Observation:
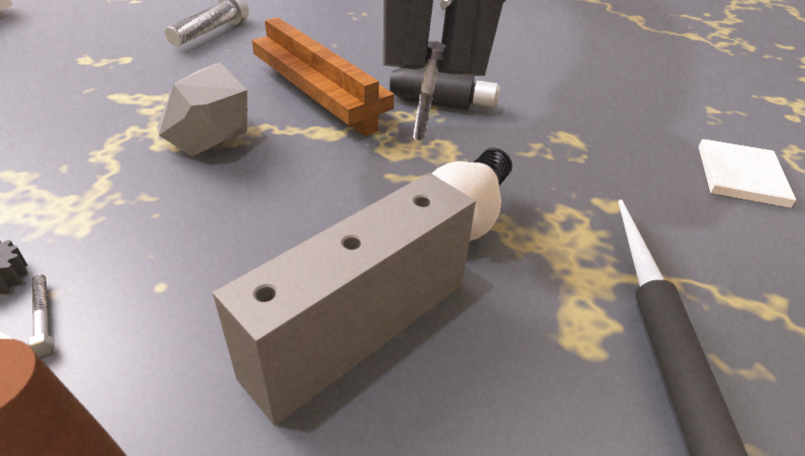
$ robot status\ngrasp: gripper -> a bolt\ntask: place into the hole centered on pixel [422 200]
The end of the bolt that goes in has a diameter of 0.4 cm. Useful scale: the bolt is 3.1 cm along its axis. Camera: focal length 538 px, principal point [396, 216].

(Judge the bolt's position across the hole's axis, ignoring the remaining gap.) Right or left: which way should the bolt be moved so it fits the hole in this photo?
right
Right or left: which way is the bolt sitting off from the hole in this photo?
left
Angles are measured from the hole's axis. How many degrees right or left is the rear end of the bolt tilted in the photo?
5° right.
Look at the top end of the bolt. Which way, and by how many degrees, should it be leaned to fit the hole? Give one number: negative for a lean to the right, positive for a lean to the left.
+5°
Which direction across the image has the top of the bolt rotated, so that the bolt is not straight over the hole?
Right
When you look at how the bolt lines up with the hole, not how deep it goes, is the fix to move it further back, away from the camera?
No
